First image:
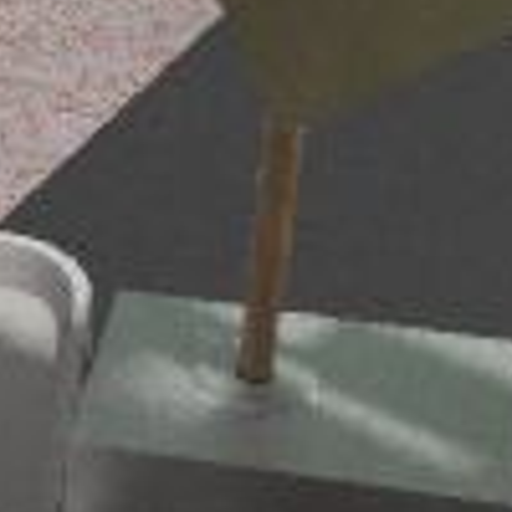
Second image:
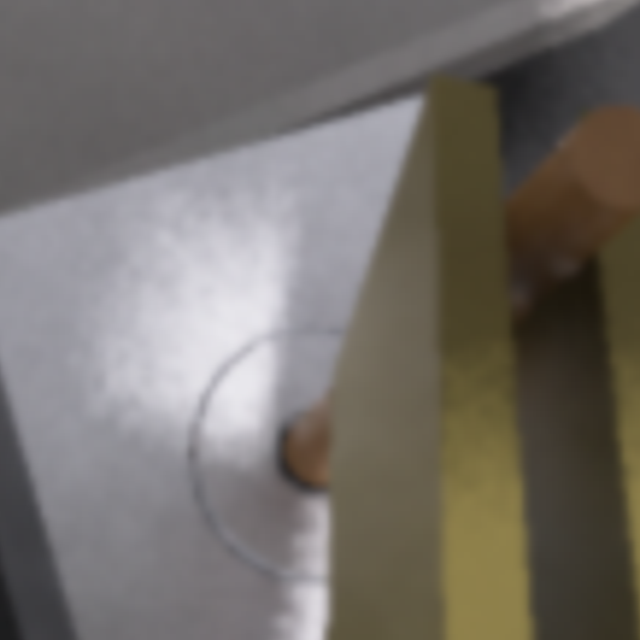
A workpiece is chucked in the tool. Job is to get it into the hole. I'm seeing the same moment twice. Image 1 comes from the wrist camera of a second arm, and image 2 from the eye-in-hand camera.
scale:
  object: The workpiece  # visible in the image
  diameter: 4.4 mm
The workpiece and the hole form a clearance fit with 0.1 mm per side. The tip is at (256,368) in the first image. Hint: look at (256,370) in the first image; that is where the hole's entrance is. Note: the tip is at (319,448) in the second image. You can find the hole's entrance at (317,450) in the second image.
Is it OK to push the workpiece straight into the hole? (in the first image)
Yes. It's lined up and straight, so guide it straight in.

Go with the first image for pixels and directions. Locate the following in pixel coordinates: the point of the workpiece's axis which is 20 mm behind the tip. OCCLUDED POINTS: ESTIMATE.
(272,229)

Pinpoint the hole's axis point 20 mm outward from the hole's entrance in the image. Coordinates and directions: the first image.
(272,231)

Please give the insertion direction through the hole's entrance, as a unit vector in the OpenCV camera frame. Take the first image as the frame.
[-0.02, 0.78, 0.62]

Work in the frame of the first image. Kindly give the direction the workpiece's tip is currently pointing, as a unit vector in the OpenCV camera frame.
[-0.02, 0.78, 0.62]

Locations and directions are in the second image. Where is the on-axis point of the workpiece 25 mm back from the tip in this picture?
(402,368)

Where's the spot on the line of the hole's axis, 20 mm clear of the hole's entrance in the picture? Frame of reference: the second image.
(380,388)

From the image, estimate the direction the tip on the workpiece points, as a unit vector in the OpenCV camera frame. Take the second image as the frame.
[-0.20, 0.42, 0.89]

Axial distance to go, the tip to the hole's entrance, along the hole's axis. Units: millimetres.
0.2 mm

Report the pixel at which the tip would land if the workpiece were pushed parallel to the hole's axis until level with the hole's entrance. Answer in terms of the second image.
(318,449)

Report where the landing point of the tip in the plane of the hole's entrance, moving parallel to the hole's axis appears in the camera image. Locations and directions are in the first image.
(256,369)
